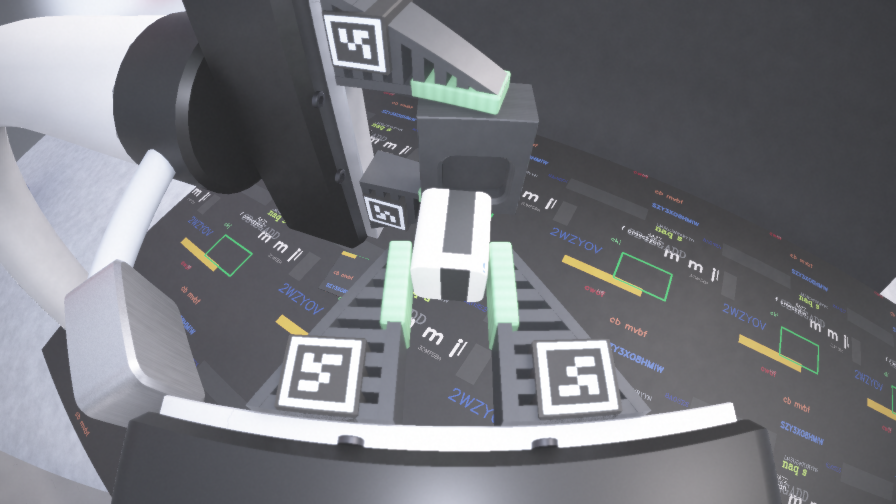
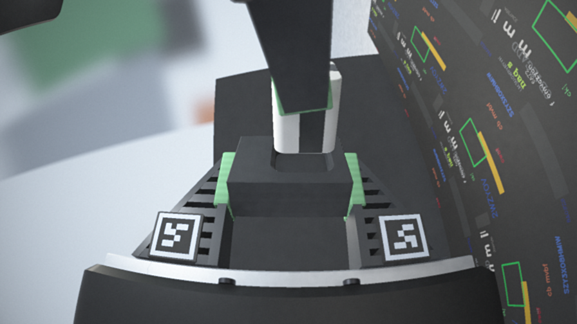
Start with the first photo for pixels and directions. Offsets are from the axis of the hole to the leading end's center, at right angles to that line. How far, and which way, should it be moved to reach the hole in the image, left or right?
5 mm right
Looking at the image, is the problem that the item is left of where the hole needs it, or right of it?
It's left of it.
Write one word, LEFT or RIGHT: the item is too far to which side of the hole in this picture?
LEFT
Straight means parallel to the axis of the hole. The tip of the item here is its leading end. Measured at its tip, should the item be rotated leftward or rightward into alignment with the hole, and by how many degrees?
Leftward, 5°
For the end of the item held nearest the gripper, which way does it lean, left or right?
left
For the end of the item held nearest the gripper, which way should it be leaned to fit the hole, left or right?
right
